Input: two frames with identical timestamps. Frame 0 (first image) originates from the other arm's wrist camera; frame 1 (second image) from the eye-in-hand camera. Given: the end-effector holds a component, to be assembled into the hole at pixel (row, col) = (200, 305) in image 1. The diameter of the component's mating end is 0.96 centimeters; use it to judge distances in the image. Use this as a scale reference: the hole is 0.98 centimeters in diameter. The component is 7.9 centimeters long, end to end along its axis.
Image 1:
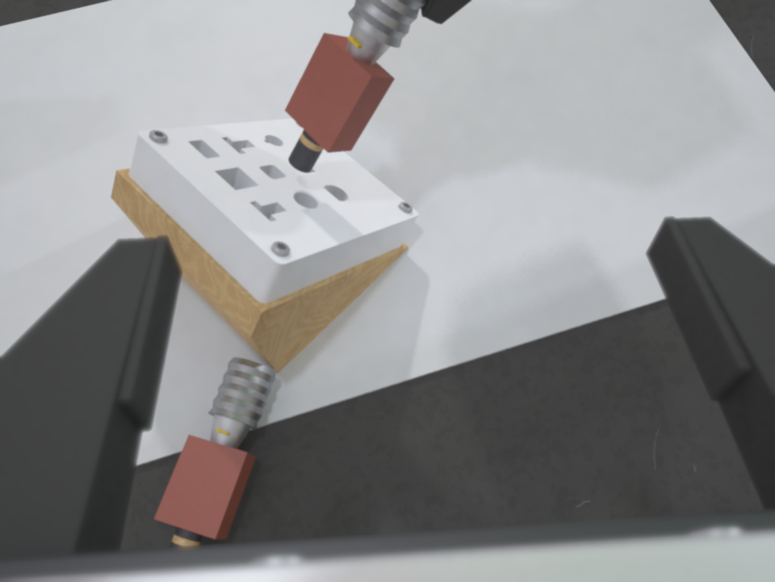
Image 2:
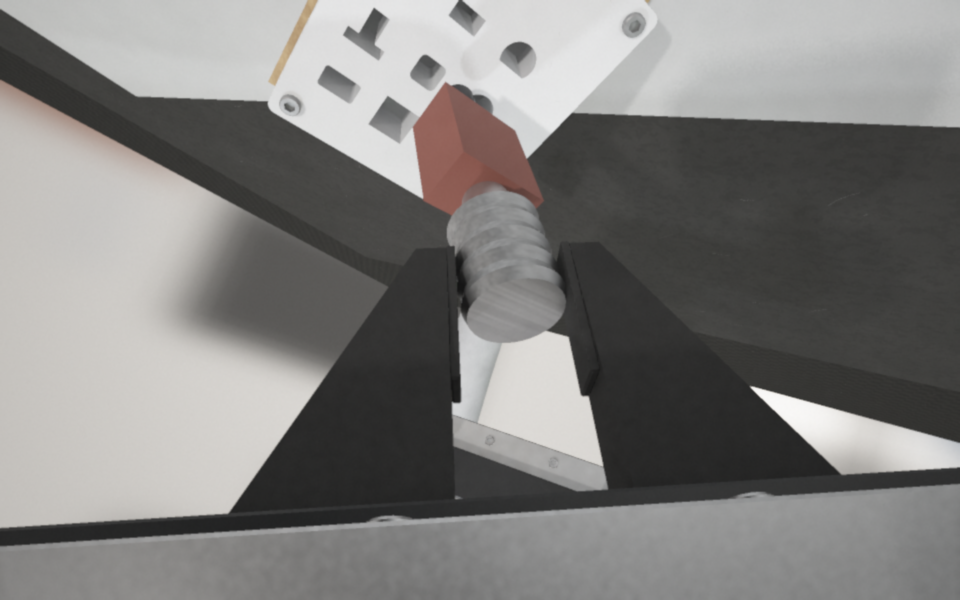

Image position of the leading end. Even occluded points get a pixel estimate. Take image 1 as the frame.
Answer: (299, 164)
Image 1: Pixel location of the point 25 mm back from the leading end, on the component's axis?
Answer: (330, 108)
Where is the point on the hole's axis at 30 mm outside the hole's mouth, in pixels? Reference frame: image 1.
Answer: (335, 131)
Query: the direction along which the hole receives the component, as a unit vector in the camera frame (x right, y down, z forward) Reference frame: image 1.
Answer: [-0.43, 0.72, 0.55]
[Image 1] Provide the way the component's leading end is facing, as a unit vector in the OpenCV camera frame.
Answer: [-0.52, 0.67, 0.53]
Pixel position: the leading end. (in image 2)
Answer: (456, 99)
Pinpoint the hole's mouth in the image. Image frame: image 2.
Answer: (477, 109)
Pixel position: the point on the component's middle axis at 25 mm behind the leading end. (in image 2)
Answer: (470, 148)
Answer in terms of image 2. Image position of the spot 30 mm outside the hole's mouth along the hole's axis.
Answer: (484, 165)
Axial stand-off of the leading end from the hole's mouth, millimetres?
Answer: 8.9 mm
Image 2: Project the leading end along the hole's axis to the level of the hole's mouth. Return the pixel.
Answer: (455, 85)
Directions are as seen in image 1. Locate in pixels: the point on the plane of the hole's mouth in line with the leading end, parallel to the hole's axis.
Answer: (291, 184)
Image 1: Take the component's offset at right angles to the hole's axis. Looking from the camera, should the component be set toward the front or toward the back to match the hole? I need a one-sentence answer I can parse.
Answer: It should be set toward the front.
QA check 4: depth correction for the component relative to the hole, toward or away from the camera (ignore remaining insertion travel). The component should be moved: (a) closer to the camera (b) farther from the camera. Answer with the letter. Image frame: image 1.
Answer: a
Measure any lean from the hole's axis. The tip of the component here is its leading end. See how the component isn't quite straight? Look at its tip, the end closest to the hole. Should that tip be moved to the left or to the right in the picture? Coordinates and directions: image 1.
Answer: Right
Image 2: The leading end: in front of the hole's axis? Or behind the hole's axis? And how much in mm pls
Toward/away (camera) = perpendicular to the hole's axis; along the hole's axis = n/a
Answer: In front, 8.2 mm
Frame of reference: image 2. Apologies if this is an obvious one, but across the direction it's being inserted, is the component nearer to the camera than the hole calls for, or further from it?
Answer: nearer
